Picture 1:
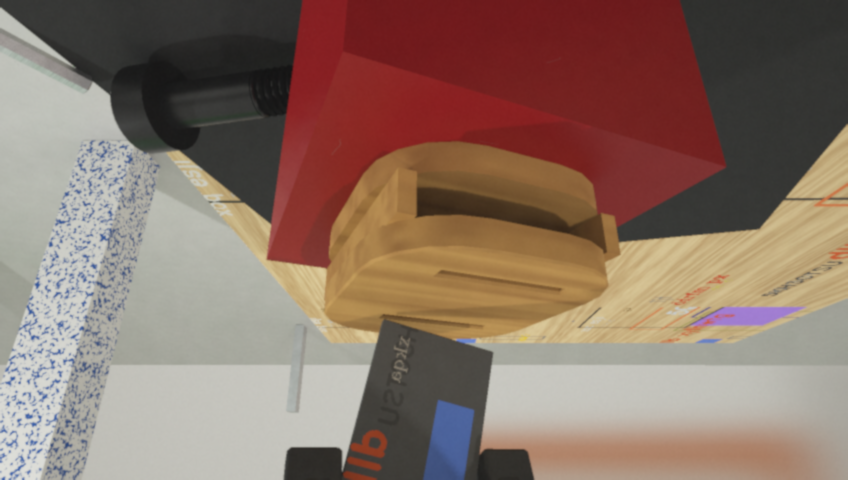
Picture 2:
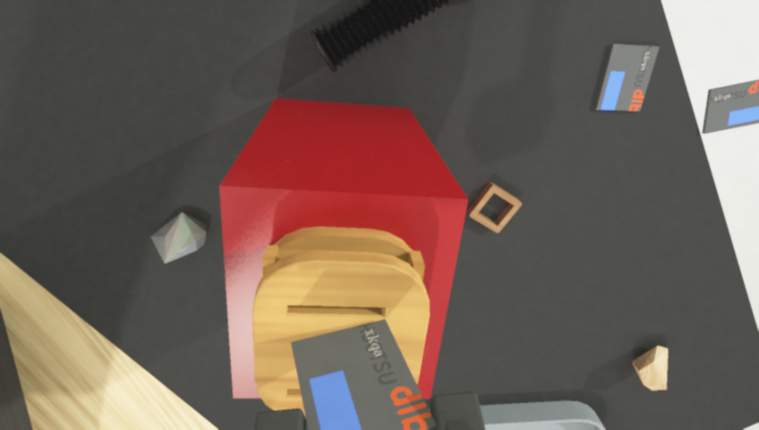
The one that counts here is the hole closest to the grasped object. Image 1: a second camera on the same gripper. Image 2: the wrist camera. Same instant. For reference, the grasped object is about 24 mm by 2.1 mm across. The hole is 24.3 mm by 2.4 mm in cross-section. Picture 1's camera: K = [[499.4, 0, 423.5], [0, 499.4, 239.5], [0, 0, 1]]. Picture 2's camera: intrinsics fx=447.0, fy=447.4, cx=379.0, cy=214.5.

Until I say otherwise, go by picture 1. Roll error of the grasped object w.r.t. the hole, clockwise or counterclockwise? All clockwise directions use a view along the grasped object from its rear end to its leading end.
counterclockwise
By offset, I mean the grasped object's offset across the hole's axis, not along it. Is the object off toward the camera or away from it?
toward
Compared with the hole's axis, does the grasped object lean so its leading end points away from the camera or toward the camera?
away
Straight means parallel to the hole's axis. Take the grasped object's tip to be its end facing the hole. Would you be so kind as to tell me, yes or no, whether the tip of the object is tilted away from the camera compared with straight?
Yes
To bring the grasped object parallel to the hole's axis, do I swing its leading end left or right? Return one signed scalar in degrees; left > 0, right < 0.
11
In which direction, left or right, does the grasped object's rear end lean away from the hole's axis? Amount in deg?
left, 11°
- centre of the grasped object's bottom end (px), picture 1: (438, 336)
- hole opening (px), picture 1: (436, 322)
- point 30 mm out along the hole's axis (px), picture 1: (437, 475)
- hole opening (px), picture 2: (335, 311)
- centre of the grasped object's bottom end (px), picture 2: (339, 332)
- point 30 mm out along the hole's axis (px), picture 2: (334, 408)
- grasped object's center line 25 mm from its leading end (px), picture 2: (368, 417)
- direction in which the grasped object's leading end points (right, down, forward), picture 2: [-0.31, -0.46, 0.83]
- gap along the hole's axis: 4.0 mm
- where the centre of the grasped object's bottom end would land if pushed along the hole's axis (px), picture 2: (339, 322)
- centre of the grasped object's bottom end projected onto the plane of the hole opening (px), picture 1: (438, 318)
